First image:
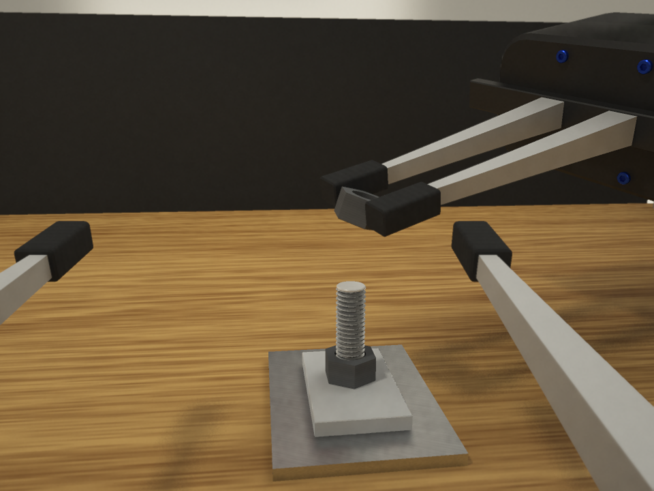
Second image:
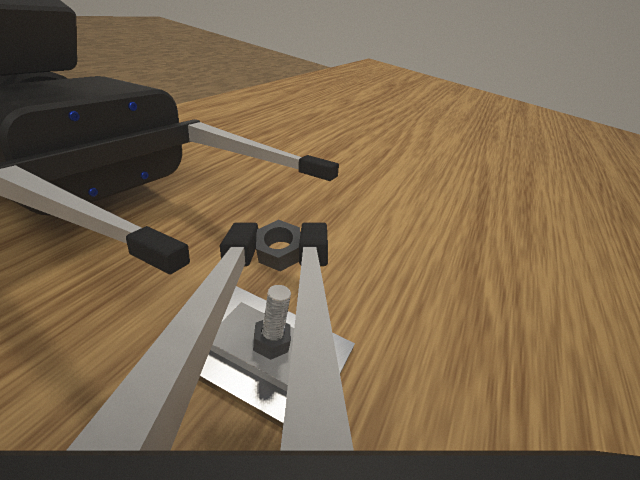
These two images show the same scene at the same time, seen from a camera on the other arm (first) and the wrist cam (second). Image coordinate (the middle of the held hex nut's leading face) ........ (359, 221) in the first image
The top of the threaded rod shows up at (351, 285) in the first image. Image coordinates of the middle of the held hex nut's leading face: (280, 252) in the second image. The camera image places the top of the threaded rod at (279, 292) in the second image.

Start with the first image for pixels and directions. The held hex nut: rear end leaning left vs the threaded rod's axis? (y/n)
No

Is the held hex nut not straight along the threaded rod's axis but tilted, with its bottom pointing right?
No
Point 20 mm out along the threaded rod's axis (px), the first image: (351, 225)
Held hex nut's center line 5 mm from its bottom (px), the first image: (364, 207)
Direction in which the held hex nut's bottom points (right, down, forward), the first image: [-0.30, 0.92, 0.25]
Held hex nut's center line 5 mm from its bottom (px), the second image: (279, 244)
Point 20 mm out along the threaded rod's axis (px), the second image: (285, 254)
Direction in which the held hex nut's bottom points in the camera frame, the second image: [0.00, 0.65, 0.76]
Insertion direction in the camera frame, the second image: [-0.18, 0.81, 0.56]
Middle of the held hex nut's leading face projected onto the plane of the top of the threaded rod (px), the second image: (273, 293)
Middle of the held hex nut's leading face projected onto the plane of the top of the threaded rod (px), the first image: (358, 286)
